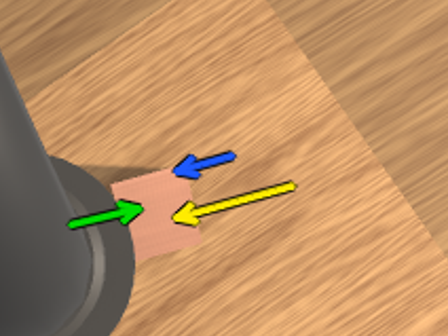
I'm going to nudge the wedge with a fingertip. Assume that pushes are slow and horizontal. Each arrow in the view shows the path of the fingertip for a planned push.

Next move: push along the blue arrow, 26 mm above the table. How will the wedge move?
It slides, and turns counterclockwise by about 15° (seen from above).
